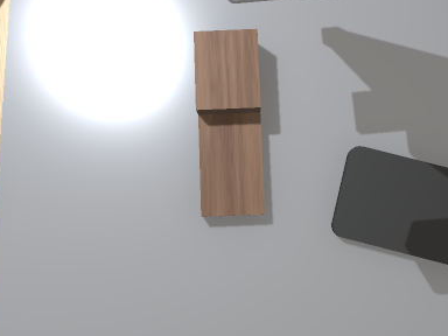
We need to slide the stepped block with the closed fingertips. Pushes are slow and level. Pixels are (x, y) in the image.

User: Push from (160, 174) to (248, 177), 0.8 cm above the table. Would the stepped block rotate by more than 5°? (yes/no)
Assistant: yes
